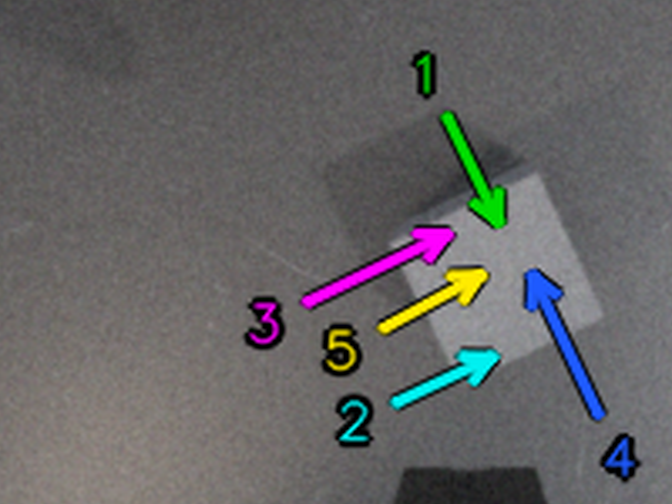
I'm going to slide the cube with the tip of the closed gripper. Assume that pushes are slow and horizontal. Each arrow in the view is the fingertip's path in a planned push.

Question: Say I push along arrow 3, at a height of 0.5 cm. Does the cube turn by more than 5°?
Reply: Yes.
